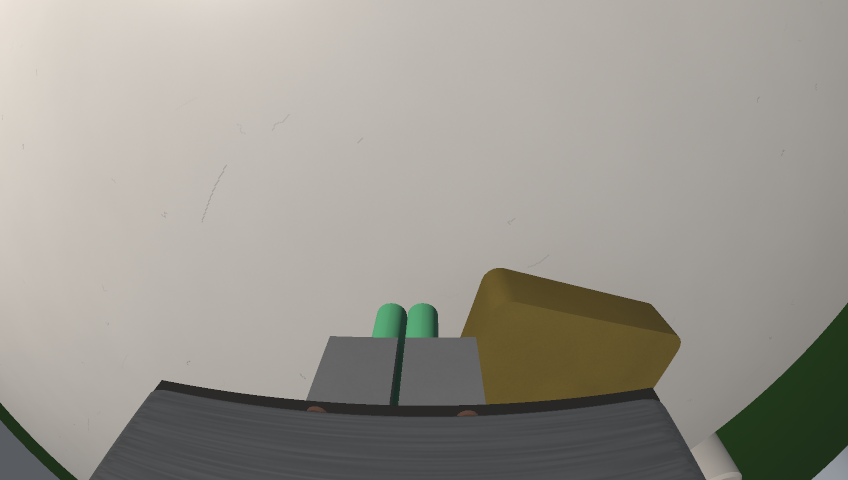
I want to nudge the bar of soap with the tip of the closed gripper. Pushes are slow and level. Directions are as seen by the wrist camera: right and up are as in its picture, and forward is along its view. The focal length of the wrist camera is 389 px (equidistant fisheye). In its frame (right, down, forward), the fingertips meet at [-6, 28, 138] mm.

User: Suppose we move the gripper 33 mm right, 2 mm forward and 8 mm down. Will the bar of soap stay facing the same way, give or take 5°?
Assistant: Yes

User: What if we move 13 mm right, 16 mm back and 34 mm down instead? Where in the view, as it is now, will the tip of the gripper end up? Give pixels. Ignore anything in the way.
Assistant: [445, 422]
